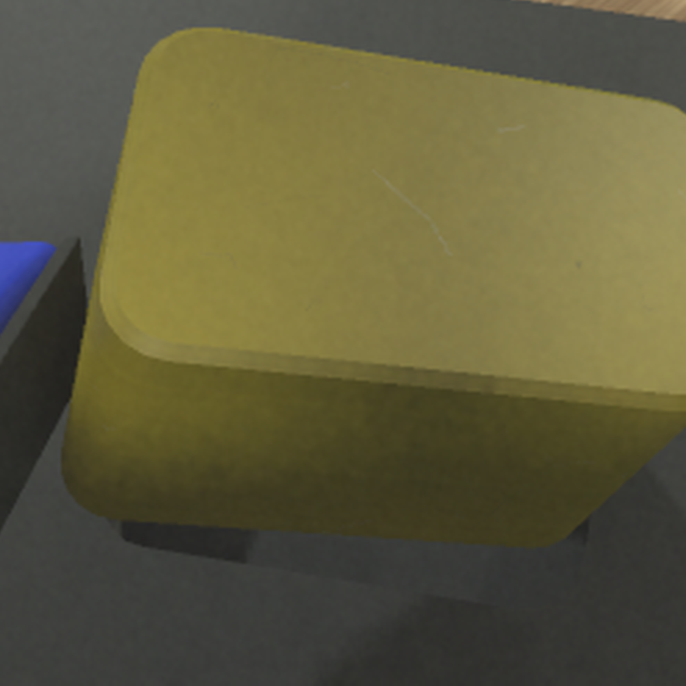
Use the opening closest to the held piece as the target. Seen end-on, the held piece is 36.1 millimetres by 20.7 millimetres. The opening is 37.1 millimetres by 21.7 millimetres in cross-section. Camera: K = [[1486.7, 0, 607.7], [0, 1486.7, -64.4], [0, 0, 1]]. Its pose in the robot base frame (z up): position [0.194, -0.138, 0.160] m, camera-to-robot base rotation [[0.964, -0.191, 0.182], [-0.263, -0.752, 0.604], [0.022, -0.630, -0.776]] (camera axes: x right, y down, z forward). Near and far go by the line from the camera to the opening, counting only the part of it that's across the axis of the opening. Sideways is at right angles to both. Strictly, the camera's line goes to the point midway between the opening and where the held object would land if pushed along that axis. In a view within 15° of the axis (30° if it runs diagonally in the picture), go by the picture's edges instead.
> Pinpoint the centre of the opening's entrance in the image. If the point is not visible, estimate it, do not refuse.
(363, 433)
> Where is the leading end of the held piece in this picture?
(340, 388)
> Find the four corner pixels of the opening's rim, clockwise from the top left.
(179, 272), (618, 339), (574, 618), (83, 537)
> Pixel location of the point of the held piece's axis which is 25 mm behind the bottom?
(431, 231)
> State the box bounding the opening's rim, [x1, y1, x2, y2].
[83, 272, 618, 618]
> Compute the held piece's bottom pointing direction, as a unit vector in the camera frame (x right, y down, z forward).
[-0.35, 0.59, 0.73]
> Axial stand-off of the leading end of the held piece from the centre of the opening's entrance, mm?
11.9 mm
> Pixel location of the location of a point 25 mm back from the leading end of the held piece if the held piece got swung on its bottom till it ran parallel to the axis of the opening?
(290, 219)
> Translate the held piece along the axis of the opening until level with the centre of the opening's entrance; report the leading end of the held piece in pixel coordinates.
(358, 448)
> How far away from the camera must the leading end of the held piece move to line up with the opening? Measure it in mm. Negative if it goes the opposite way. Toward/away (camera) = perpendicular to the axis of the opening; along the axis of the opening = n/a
1.0
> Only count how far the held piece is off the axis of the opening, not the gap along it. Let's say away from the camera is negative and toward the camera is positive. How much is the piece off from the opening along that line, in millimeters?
+1.0 mm
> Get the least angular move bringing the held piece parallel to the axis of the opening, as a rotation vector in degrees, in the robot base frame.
[-5, -18, 0]
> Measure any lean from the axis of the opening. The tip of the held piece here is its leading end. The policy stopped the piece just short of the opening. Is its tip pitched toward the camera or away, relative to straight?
Its tip is pitched away from the camera.
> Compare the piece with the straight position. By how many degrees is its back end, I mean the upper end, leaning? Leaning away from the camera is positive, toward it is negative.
-7.2°
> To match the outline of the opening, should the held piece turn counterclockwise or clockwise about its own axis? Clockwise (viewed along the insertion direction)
Clockwise
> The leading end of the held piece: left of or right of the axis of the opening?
Left
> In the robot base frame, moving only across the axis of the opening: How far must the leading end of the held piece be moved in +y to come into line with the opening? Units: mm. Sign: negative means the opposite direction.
1.1
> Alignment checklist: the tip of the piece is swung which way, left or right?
left
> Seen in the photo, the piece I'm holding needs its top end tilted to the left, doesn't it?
Yes
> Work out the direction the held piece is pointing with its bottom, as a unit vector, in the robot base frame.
[-0.31, 0.09, -0.95]
